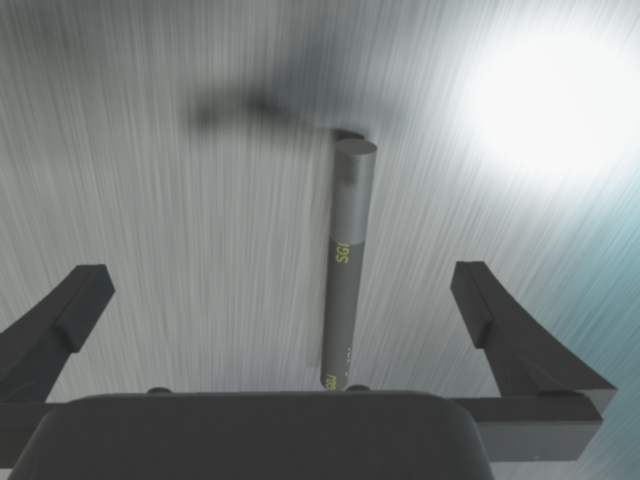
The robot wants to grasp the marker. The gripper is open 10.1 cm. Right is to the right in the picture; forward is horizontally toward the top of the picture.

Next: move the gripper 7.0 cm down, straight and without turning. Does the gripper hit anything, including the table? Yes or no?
Yes

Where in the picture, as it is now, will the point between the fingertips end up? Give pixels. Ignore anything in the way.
[292, 173]
